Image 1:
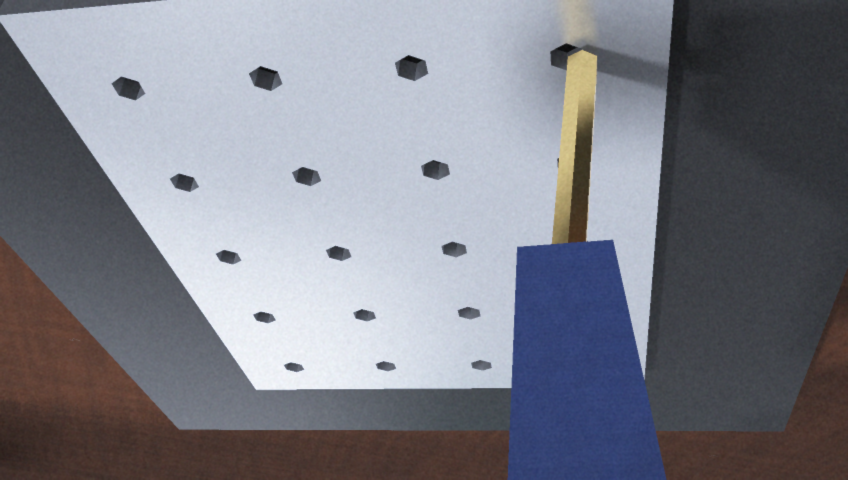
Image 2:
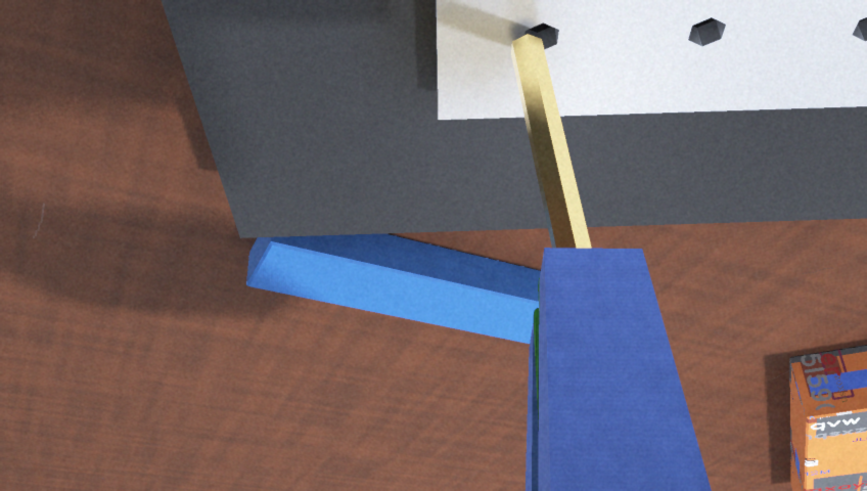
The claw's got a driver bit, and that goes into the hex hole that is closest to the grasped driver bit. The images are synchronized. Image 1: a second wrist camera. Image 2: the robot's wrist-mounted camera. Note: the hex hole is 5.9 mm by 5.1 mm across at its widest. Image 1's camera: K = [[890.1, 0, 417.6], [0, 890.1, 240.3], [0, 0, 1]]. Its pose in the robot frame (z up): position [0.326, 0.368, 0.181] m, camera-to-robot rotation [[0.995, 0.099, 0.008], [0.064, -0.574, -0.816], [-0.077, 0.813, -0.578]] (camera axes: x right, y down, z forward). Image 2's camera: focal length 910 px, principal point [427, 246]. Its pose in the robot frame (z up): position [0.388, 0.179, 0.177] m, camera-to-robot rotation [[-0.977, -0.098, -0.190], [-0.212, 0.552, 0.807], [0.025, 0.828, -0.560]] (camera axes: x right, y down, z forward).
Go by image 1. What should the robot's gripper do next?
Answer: Swing the driver bit's tail end 4° right, pivoting on its leading end. Shift the driver bit 2.5 mm left. Then slide it straight in.
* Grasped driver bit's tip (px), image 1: [582, 61]
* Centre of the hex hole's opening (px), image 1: [566, 57]
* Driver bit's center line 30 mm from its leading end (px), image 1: [571, 208]
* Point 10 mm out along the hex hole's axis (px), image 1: [568, 102]
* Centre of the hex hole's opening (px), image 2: [541, 37]
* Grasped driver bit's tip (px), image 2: [525, 45]
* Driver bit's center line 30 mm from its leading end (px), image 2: [562, 206]
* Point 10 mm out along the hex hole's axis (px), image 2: [547, 85]
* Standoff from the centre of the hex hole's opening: 1.3 mm
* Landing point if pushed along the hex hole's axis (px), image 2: [525, 38]
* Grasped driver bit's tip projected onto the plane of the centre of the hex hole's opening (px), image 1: [582, 55]
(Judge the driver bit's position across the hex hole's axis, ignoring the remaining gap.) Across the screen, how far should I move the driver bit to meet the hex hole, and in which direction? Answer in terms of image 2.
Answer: 2.5 mm to the right
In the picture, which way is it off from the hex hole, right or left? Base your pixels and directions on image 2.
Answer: left
